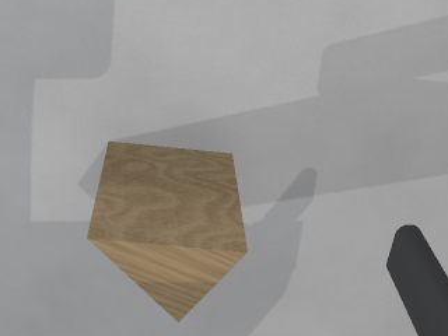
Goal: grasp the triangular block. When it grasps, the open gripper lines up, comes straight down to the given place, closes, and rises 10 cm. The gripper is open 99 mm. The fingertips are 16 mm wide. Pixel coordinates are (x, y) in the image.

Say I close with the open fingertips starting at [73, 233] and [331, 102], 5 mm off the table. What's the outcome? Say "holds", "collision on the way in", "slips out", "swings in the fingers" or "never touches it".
holds
